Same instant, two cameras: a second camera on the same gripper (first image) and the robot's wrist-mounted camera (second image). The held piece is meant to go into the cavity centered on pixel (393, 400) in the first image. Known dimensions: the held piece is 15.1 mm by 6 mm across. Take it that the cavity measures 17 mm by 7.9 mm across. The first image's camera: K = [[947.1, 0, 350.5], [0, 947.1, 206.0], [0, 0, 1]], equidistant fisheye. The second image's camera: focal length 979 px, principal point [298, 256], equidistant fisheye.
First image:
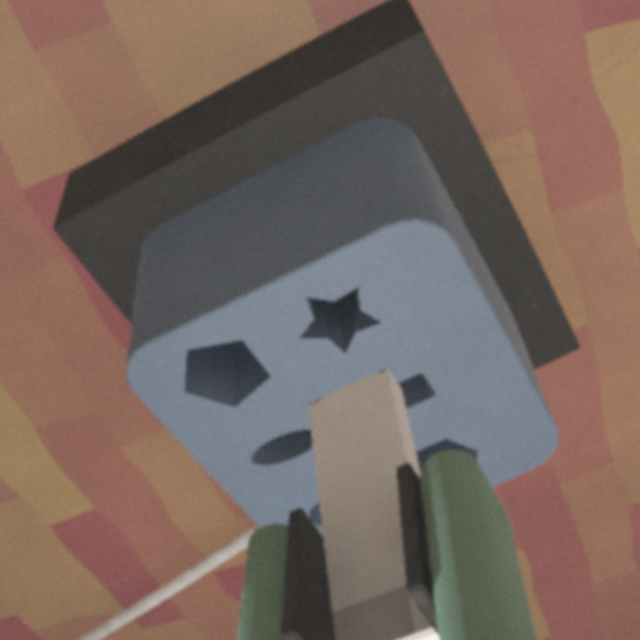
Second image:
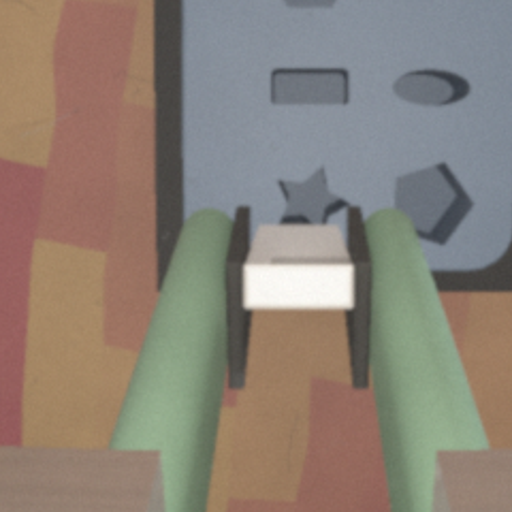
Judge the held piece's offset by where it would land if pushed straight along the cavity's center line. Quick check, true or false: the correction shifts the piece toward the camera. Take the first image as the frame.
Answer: False

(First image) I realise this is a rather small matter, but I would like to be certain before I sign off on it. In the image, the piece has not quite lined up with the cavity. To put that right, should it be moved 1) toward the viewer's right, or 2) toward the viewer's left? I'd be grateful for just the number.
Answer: 1

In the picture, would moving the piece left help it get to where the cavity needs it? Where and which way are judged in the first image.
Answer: No
